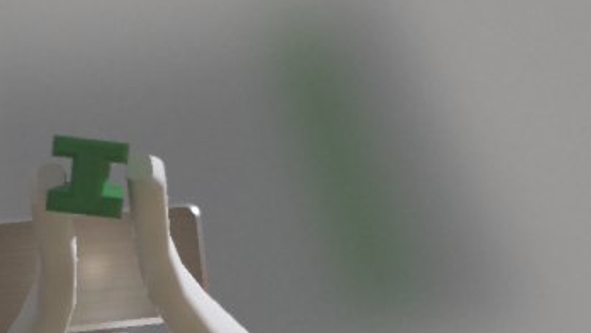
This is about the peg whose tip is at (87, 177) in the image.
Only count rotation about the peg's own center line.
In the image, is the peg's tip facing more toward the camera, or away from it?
Toward

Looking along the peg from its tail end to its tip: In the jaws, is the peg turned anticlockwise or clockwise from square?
Anticlockwise

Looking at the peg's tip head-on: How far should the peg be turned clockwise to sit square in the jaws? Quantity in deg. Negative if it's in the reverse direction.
-13
